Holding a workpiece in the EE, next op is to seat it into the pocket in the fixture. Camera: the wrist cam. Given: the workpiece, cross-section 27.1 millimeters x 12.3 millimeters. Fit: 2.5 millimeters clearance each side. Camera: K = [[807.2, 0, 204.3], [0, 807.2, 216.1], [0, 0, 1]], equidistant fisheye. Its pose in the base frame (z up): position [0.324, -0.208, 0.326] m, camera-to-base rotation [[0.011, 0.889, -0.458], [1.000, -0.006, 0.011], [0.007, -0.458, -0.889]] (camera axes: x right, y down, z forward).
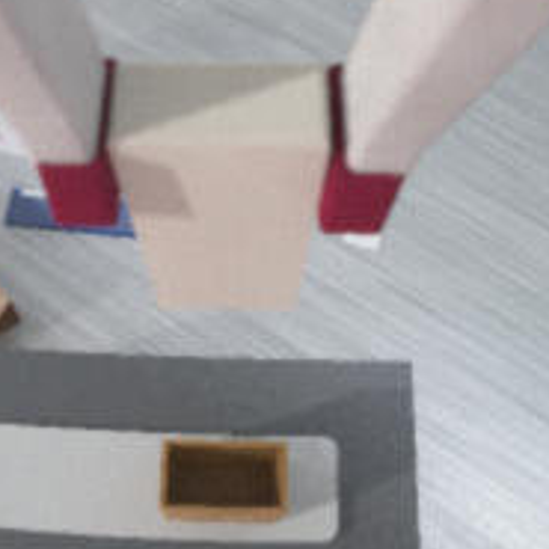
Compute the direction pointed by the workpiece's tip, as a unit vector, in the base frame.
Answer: [-0.07, 0.05, -1.00]

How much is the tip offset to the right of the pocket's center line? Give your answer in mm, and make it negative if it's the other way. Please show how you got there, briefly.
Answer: Tip at [227, 281], pocket at [224, 476]
Gap along the axis ≈ 72.0 mm
Pushed straight in, it lands at [219, 378]
Its miss has a component of 4.2 px to the left
Scale that way ≈ 3.57 px/mm
Offset = 4.2 / 3.57 = 1.2 mm
So: -1.2

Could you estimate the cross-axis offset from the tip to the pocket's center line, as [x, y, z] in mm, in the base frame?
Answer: [28.4, 0.9, 0.0]

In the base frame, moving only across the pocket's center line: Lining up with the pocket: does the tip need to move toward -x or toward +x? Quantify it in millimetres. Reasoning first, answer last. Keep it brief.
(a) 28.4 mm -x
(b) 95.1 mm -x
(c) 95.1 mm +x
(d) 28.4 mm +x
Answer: Move to the right ≈ 1.2 mm, along [0.01, 1.00, 0.00]
Move toward the bottom of the picture ≈ 28.4 mm, along [1.00, -0.01, 0.00]
x: 1.2 × 0.01 + 28.4 × 1.0 = 28.4 mm
So: d

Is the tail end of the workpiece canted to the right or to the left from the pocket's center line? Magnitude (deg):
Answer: 3° left

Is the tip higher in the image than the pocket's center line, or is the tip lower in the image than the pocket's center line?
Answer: Higher

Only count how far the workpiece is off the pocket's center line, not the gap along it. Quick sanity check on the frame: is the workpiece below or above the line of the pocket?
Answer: Above

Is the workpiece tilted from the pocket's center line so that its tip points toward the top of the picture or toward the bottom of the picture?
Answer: Up

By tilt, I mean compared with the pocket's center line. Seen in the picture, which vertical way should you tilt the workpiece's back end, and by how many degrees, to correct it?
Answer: Up, 4°
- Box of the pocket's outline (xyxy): [164, 443, 282, 508]
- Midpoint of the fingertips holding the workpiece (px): [219, 174]
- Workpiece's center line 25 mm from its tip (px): [225, 235]
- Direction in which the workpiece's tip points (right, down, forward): [0.04, 0.39, 0.92]
